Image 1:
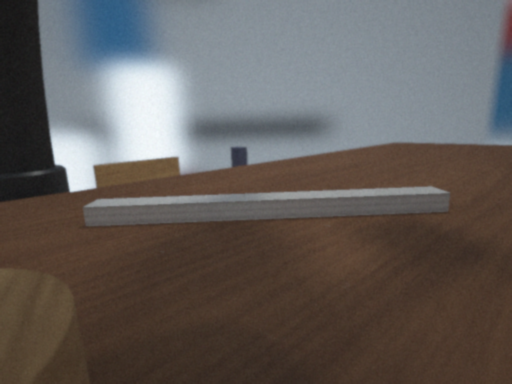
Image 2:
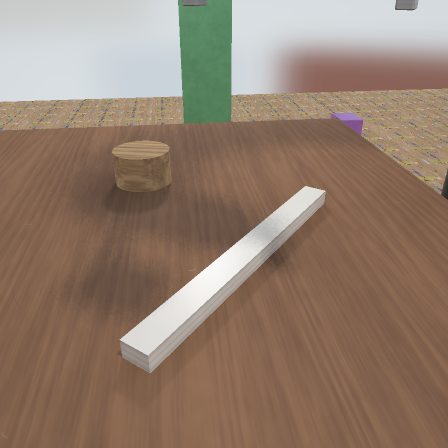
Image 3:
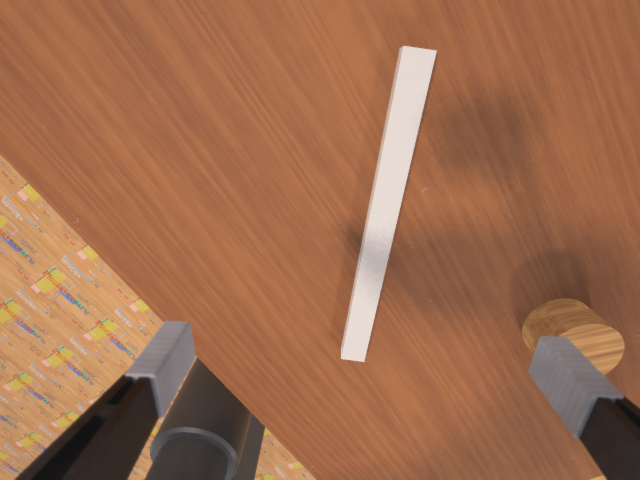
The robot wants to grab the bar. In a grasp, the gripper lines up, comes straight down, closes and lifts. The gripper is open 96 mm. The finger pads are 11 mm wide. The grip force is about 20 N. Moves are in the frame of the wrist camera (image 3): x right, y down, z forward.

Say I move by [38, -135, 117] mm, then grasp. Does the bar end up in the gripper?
Yes

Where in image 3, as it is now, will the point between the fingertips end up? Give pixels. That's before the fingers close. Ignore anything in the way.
[399, 73]
